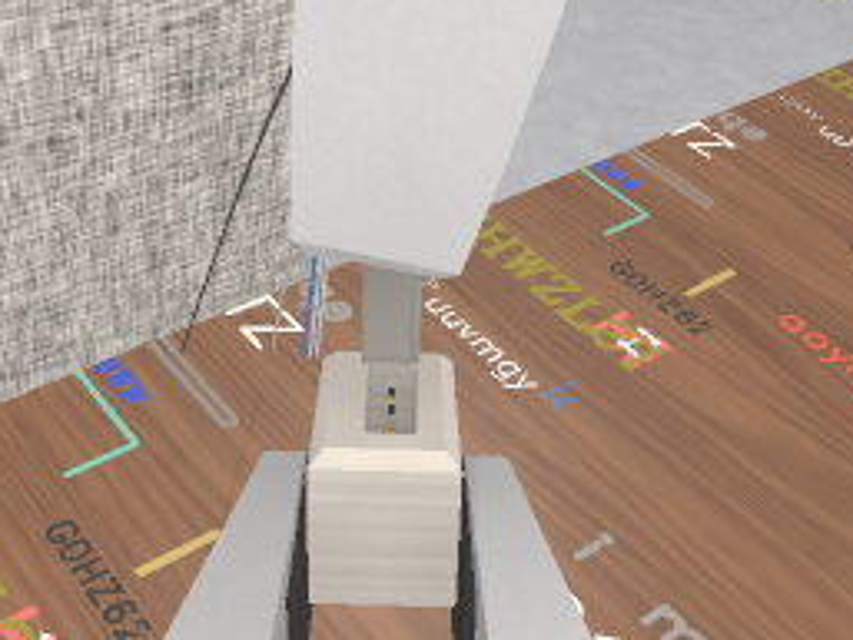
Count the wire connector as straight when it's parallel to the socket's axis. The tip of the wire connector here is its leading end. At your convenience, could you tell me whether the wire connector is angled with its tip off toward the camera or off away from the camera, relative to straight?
Toward

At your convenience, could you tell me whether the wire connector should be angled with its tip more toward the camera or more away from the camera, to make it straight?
Away

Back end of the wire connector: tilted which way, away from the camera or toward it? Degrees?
Away from the camera, 24°
